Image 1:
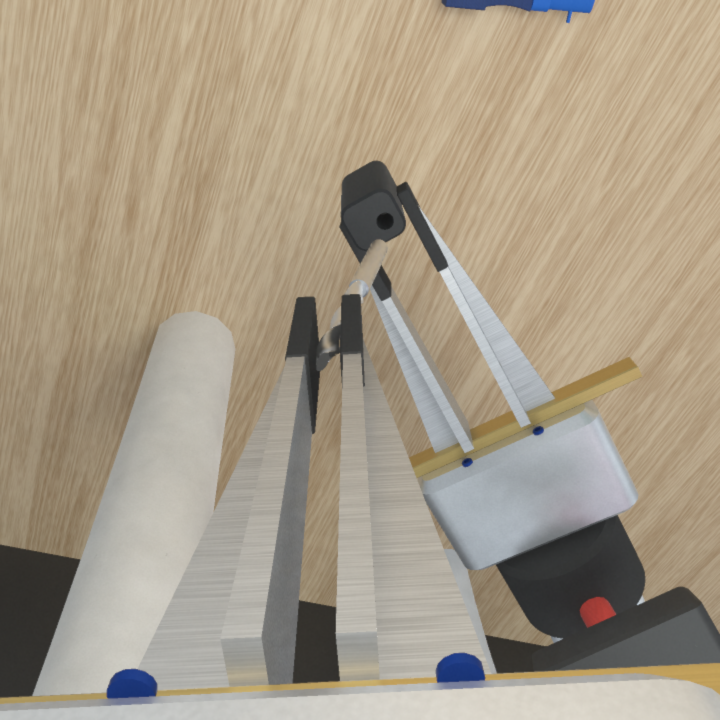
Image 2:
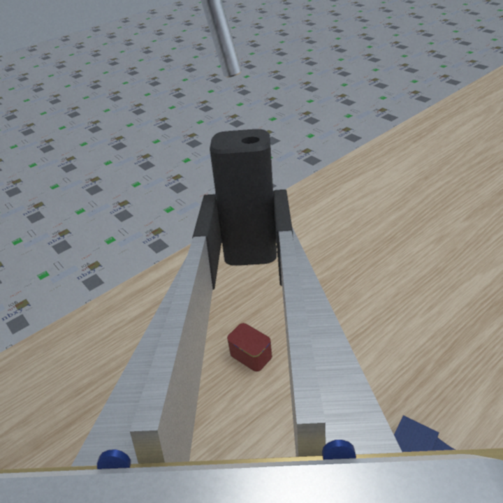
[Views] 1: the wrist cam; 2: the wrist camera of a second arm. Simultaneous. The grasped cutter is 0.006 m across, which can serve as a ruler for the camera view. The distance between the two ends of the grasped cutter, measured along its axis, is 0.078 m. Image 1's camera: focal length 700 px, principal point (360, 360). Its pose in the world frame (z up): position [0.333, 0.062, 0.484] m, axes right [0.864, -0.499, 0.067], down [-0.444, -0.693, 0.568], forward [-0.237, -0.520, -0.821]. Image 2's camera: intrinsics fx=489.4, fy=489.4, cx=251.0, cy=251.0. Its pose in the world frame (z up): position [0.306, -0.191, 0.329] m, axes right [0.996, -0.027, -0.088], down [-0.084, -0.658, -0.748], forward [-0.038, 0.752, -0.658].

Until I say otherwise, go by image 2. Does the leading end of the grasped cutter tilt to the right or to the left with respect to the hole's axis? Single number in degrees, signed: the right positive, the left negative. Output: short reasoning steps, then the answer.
Leading end at (233, 75)
10 mm back along its center line: (223, 42)
If it were straight, that would be at (230, 41)
The difference has a component of 6.6 px to the left
At about 3.28 px/mm, that's 6.6 / 3.28 = 2.0 mm
Its tail end leans asin(2.0 / 10) = 12° that way, so its leading end points to the right
So: 12
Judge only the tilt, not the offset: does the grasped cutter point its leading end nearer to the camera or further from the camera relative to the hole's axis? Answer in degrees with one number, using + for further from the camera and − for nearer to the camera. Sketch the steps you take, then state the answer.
If it were straight, the grasped cutter would be seen about 76° from end-on
It's seen about 81° from end-on
Its tail end leans 81 - 76 = 5° further from the camera, so its leading end points nearer to the camera
So: -5
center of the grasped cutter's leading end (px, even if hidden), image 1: (379, 247)
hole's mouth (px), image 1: (385, 221)
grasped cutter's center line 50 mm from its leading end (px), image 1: (347, 311)
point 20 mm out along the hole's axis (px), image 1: (387, 238)
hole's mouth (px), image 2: (250, 140)
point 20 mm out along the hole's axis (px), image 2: (245, 80)
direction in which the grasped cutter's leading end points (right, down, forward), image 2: [0.28, 0.83, 0.47]
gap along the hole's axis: 22.0 mm
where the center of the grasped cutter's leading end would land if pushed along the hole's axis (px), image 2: (239, 141)
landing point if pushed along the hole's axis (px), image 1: (376, 227)
